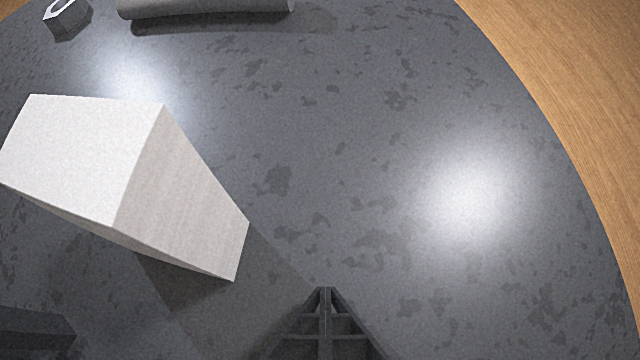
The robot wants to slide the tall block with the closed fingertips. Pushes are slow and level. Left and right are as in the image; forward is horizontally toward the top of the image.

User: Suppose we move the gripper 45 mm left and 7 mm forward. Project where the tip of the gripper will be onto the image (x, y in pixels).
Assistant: [203, 269]

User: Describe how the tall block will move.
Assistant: It slides, and turns clockwise by about 15° (seen from above).

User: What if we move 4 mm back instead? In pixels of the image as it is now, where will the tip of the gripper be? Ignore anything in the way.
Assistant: [325, 303]
